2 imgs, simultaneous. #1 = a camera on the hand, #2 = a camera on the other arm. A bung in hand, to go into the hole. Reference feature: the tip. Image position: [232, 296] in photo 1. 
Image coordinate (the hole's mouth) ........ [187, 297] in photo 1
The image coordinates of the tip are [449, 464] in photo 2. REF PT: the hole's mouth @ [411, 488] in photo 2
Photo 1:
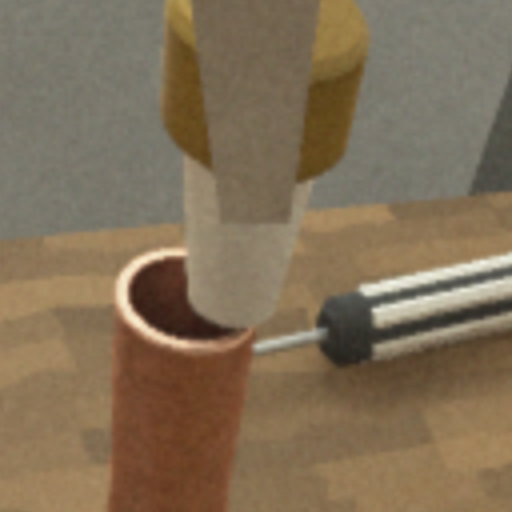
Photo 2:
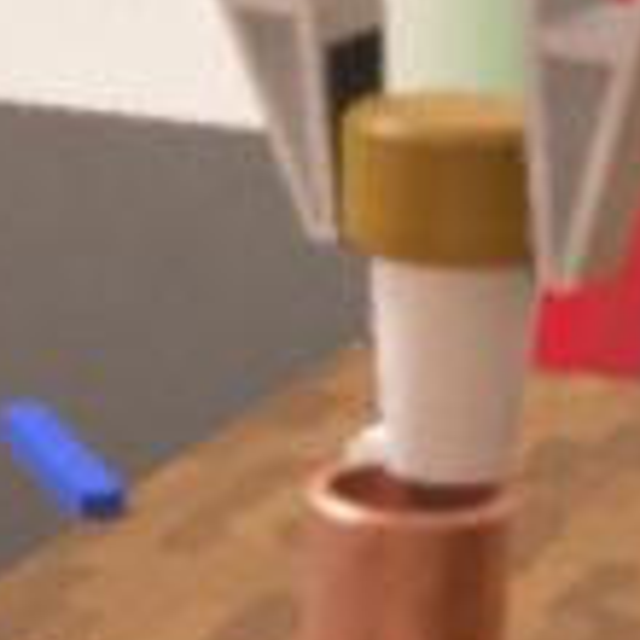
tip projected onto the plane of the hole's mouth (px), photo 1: [231, 302]
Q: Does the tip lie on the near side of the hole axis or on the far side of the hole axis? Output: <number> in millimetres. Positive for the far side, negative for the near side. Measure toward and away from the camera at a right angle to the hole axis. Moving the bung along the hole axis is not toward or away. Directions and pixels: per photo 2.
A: +4
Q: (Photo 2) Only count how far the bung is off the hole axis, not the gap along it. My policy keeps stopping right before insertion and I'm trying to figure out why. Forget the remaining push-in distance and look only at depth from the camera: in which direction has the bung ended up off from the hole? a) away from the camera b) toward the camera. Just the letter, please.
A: a
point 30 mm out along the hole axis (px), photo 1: [216, 1]
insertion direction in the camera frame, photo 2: [-0.05, 0.90, 0.42]
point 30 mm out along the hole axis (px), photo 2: [430, 118]
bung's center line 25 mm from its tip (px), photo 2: [462, 163]
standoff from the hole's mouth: 1 mm
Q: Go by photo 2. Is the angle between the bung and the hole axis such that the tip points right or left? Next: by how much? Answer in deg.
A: right, 1°
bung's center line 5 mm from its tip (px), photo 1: [237, 256]
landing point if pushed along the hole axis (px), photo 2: [448, 474]
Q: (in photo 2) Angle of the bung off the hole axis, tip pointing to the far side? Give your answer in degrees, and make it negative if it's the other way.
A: 0
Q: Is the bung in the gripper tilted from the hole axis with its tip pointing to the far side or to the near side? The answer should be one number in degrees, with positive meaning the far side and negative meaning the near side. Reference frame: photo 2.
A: 0
